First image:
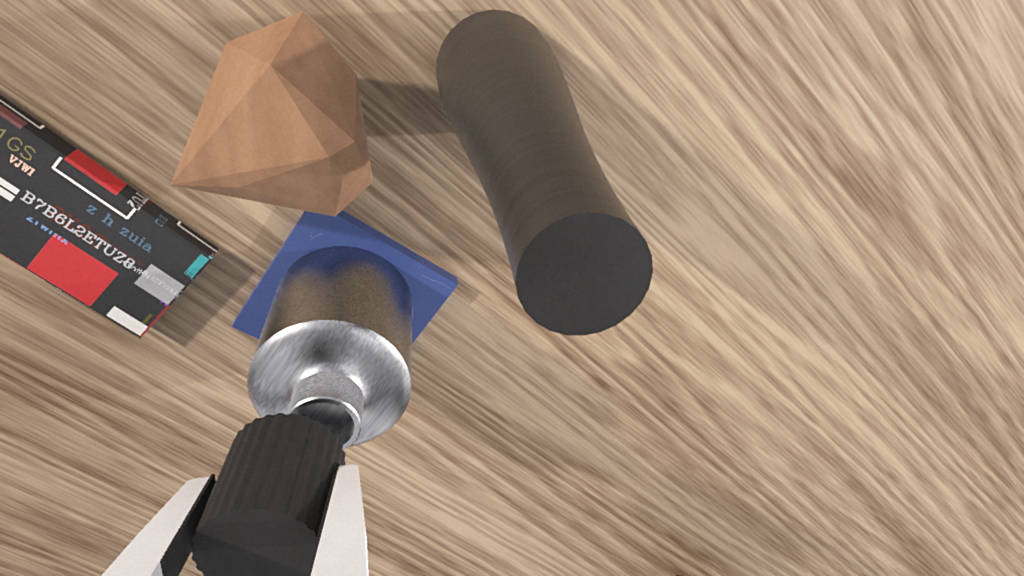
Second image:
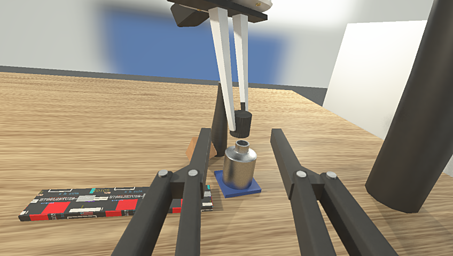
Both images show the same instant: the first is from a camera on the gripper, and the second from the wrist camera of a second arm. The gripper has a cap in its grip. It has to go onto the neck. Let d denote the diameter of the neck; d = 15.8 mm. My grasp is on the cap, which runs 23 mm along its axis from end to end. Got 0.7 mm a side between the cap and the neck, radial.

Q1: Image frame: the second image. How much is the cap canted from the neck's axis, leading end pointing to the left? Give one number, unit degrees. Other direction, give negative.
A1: -1
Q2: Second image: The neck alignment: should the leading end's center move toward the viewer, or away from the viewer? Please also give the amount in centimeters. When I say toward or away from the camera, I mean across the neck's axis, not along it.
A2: away, 0.3 cm
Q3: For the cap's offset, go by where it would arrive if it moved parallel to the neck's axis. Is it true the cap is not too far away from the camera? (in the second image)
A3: Yes
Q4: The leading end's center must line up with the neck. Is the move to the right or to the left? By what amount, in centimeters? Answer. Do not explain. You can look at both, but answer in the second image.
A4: right, 0.5 cm
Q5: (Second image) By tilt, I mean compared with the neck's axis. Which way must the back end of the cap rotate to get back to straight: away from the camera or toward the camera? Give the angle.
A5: Away from the camera, 3°
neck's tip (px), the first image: [323, 426]
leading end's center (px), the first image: [289, 456]
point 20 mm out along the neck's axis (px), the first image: [310, 496]
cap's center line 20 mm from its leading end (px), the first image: [263, 538]
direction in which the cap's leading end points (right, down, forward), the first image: [-0.06, -0.49, 0.87]
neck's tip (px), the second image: [242, 143]
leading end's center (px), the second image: [239, 133]
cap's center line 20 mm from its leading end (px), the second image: [241, 116]
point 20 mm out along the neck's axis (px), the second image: [245, 126]
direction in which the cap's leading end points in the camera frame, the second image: [-0.08, 0.89, 0.44]
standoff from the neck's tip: 1.2 cm
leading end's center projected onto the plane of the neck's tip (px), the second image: [237, 143]
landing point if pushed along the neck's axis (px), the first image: [298, 416]
